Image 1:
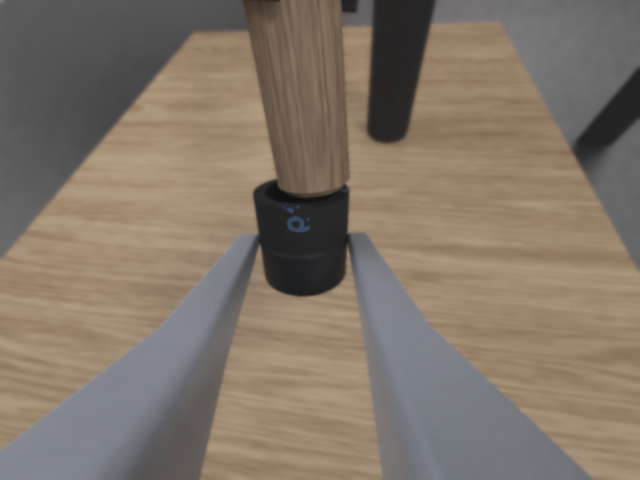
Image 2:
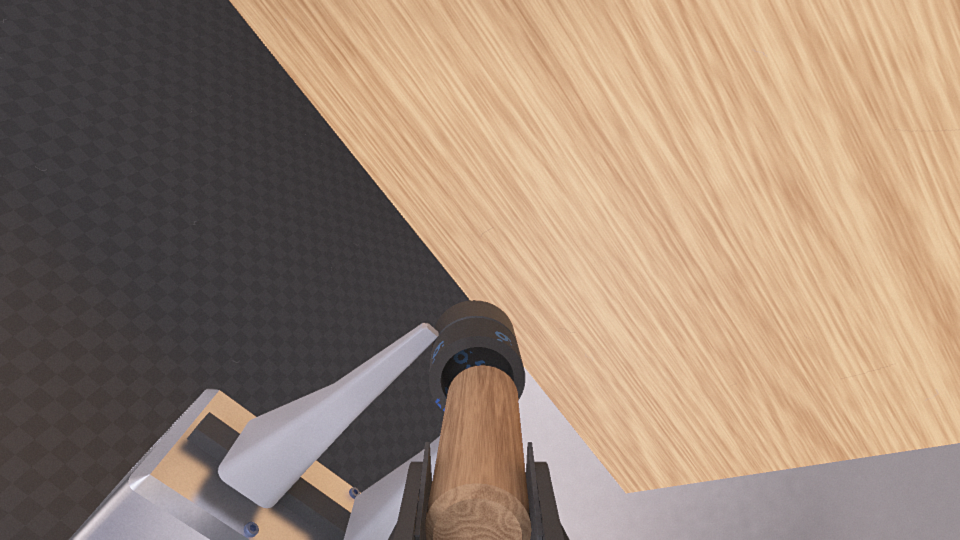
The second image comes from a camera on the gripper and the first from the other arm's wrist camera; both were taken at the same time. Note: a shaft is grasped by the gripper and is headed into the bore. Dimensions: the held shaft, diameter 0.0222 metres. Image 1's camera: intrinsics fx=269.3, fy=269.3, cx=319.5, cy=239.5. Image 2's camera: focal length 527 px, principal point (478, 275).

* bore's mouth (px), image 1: (301, 189)
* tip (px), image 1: (314, 186)
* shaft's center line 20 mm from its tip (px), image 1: (306, 116)
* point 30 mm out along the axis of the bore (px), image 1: (296, 81)
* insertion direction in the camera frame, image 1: [0.01, 0.86, 0.50]
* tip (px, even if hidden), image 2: (482, 395)
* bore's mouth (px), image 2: (477, 380)
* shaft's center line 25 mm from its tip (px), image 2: (481, 438)
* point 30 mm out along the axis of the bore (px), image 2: (482, 436)
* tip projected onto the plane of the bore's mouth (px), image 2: (482, 392)
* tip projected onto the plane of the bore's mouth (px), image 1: (314, 191)
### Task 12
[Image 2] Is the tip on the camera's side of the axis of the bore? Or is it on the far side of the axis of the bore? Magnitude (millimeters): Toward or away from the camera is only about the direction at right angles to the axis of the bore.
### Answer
far side, 4 mm
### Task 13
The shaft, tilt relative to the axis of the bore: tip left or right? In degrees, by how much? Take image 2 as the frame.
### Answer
right, 4 deg
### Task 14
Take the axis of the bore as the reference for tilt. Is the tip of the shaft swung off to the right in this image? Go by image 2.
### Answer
Yes.
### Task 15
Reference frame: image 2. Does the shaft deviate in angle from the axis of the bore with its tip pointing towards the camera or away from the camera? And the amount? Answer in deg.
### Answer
away, 4 deg
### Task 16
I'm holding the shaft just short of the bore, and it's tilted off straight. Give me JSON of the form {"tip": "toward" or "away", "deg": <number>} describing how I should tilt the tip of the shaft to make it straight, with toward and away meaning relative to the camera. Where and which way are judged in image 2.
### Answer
{"tip": "toward", "deg": 4}
